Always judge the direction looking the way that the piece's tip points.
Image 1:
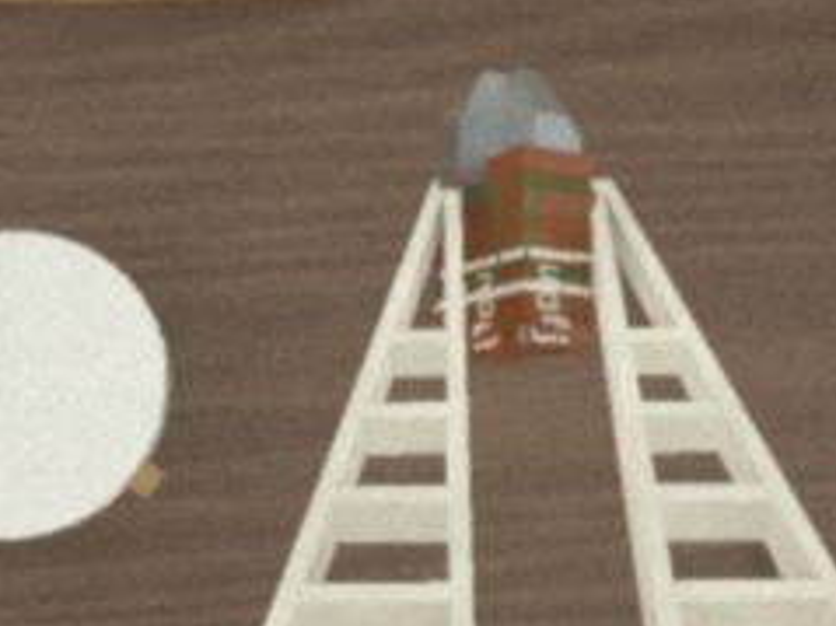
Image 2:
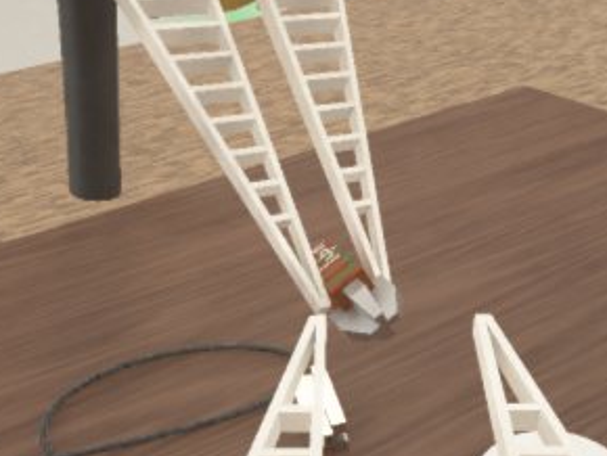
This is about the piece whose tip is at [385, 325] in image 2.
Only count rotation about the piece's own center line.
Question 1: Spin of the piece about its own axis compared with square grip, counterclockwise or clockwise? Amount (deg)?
31° clockwise
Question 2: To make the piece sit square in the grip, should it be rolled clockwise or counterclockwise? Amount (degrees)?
31° counterclockwise
